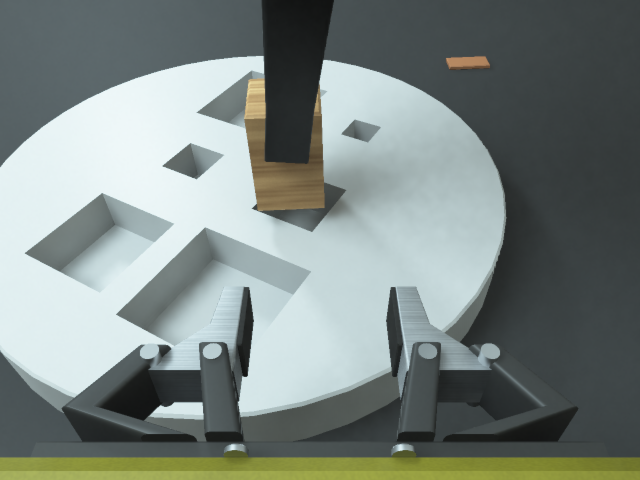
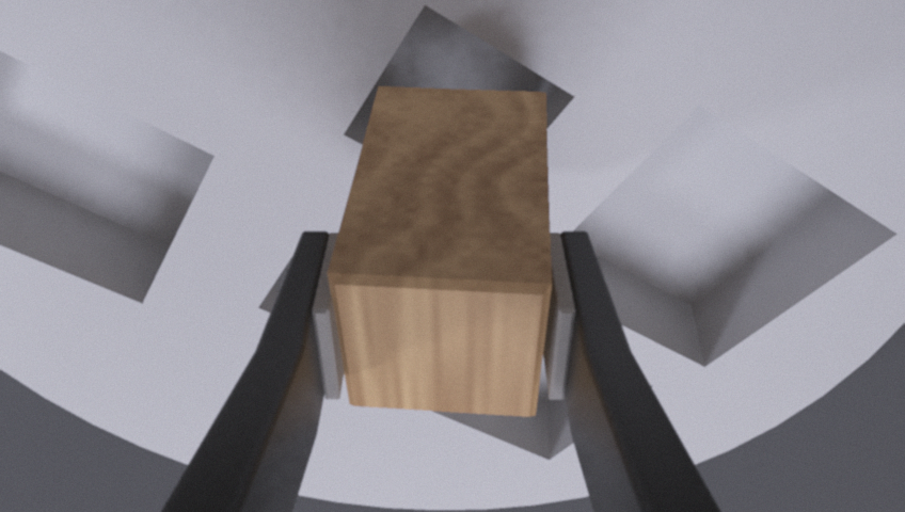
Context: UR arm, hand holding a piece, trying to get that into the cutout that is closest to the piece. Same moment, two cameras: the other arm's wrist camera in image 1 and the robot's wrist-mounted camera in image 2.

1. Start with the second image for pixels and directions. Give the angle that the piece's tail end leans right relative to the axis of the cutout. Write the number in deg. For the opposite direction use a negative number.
0
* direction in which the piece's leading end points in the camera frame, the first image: [0.03, 0.70, 0.71]
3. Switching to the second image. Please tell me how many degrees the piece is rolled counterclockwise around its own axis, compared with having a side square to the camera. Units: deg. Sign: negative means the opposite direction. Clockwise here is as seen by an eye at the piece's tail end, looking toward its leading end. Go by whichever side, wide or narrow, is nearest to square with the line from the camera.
5
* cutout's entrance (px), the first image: x=299, y=199
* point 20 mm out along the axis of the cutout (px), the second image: x=448, y=172
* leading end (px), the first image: x=291, y=189
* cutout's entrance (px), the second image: x=455, y=116
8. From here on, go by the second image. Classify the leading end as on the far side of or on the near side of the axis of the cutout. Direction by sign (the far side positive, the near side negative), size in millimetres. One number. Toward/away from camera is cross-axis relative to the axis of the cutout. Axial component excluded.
3.6
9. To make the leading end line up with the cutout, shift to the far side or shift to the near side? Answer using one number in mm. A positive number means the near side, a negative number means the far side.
3.6
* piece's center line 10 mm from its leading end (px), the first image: x=290, y=174
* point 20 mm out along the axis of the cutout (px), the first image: x=297, y=169
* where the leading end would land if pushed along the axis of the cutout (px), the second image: x=464, y=131
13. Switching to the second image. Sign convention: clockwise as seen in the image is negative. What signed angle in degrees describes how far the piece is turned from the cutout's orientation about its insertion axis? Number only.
32
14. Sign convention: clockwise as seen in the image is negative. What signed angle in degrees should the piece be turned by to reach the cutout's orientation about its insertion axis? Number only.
-32
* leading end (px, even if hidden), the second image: x=461, y=154
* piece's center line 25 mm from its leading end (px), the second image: x=453, y=232
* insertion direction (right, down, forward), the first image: [0.02, 0.70, 0.71]
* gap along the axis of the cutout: 8.4 mm
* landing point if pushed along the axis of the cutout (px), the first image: x=292, y=202
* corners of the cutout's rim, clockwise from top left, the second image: x=424, y=4, x=575, y=96, x=480, y=207, x=343, y=134
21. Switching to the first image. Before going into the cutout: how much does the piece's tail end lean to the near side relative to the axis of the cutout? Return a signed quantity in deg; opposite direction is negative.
0
